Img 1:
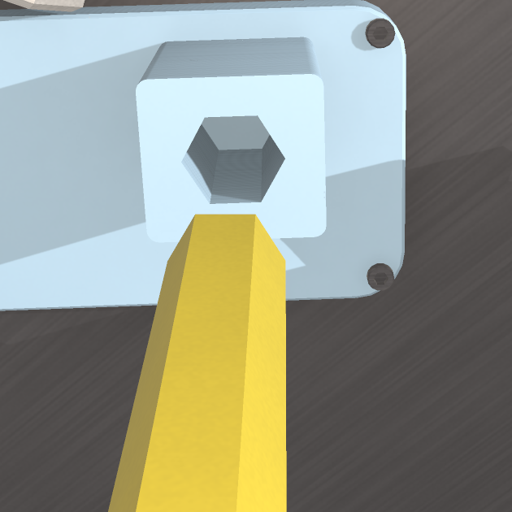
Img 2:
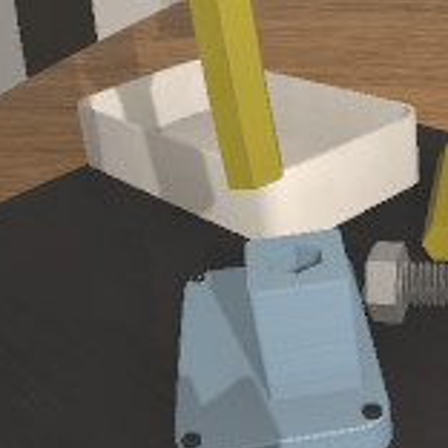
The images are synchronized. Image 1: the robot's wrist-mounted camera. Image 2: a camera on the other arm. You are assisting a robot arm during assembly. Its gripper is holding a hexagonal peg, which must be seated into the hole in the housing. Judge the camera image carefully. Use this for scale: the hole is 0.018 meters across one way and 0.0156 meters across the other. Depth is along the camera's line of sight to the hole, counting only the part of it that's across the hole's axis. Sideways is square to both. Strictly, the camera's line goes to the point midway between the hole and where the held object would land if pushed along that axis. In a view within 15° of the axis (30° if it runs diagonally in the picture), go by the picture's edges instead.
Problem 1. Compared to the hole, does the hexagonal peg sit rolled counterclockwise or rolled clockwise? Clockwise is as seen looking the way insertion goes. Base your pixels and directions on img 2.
Clockwise

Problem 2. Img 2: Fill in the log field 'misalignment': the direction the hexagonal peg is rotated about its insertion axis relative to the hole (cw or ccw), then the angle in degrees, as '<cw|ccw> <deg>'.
cw 2

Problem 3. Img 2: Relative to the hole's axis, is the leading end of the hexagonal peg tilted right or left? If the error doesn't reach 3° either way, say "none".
Right

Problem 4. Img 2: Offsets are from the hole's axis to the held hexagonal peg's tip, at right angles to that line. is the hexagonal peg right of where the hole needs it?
no
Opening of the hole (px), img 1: (233, 160)
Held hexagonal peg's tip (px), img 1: (226, 260)
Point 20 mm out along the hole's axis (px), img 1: (229, 196)
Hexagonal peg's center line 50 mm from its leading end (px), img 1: (201, 474)
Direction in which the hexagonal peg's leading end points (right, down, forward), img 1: [-0.01, -0.39, 0.92]
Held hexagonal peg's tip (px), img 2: (256, 177)
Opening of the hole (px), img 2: (295, 258)
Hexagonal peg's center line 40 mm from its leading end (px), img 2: (227, 38)
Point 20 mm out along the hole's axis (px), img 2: (286, 196)
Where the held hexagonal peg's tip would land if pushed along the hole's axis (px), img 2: (268, 261)
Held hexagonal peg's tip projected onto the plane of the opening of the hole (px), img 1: (232, 203)
